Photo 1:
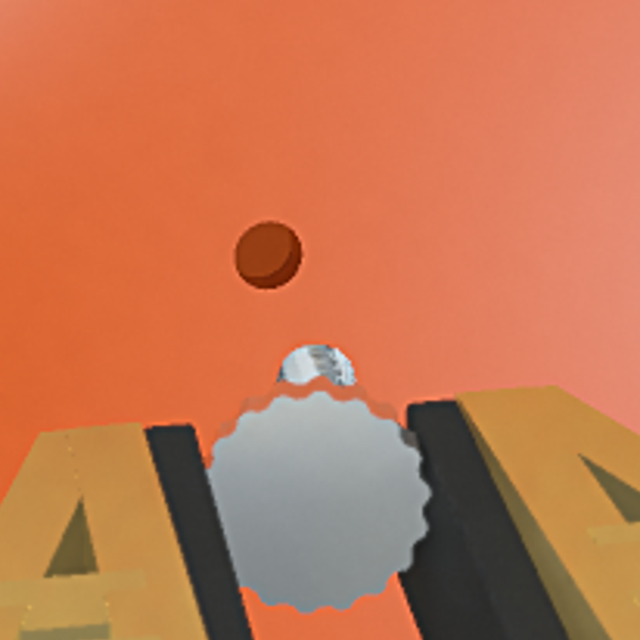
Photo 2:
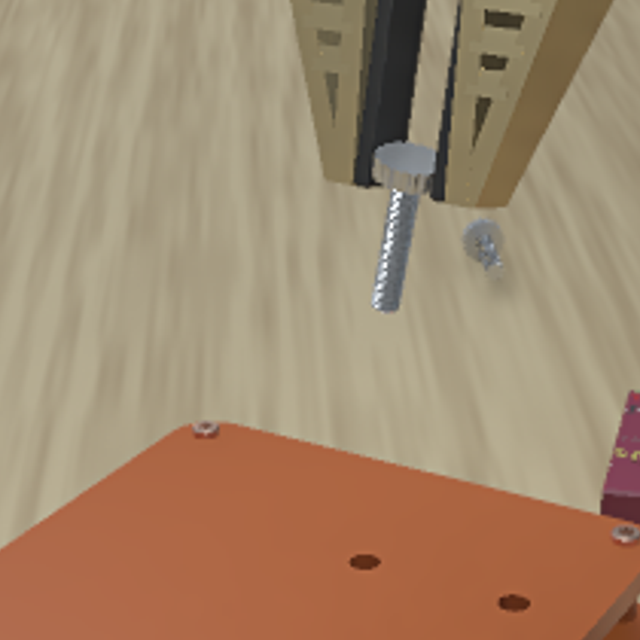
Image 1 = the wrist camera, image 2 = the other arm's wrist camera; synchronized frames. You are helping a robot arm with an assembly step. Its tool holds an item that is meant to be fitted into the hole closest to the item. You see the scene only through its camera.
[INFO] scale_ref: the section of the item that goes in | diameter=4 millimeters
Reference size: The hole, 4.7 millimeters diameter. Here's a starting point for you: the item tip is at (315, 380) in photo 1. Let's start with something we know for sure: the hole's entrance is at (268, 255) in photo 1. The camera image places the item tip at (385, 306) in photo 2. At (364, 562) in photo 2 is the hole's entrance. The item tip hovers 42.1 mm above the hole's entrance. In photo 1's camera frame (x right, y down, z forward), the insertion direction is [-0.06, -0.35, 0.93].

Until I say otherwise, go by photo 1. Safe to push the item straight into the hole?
No. Swing the item's rear end 11 degrees to the right, pivoting on its tip. Move the item 4.8 mm to the right and 1.8 mm toward the bottom of the picture. Then slide it straight in.
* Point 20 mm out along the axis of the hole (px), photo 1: (324, 319)
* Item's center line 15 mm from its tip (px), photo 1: (313, 461)
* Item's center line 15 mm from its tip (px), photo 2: (403, 205)
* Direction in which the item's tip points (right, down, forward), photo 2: [-0.14, 0.78, 0.62]
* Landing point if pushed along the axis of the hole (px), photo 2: (384, 576)
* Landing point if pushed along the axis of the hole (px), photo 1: (199, 229)
